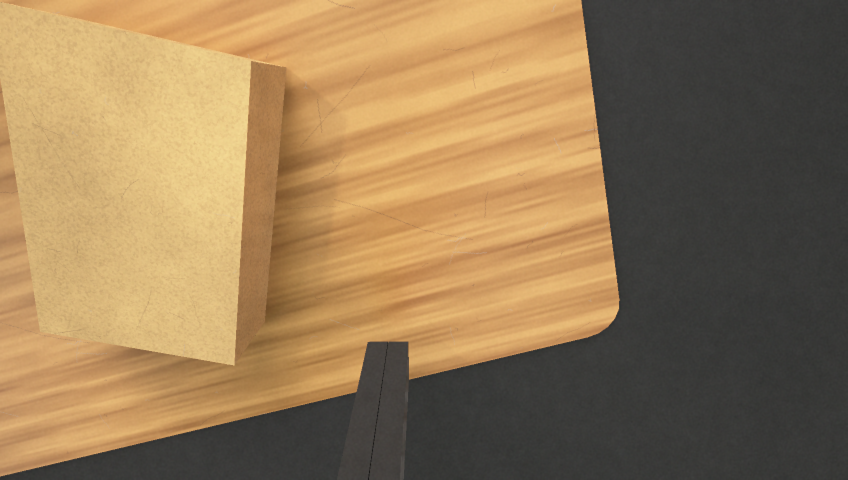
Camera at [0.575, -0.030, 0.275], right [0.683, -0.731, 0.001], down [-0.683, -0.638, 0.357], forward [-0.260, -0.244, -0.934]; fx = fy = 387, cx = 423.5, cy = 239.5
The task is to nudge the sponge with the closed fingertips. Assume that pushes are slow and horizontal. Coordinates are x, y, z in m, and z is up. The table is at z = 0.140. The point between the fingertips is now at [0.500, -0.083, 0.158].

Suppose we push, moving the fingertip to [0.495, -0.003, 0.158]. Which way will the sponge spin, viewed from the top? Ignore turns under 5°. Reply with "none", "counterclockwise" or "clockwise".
none
